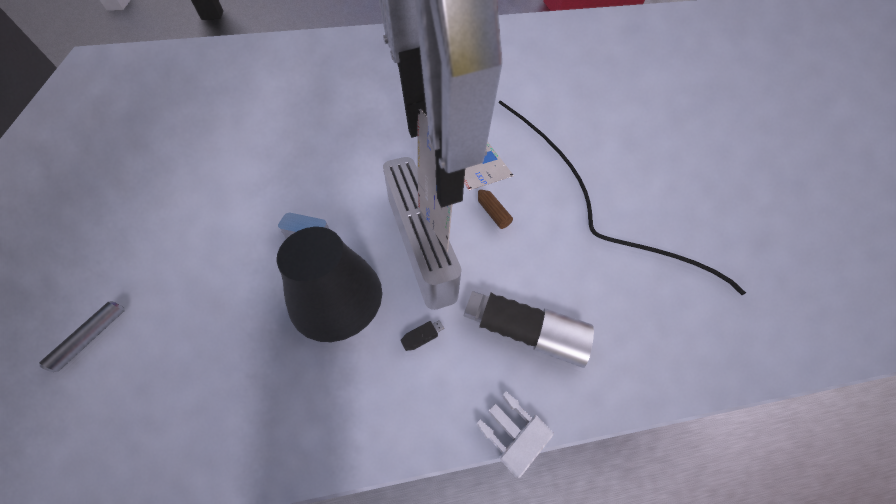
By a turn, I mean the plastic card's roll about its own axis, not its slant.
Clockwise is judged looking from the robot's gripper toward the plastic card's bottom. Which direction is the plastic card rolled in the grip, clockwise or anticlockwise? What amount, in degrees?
5° anticlockwise

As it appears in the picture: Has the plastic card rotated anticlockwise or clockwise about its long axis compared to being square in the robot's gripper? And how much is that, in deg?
5° anticlockwise

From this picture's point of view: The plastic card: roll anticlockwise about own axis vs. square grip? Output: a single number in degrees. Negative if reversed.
+5
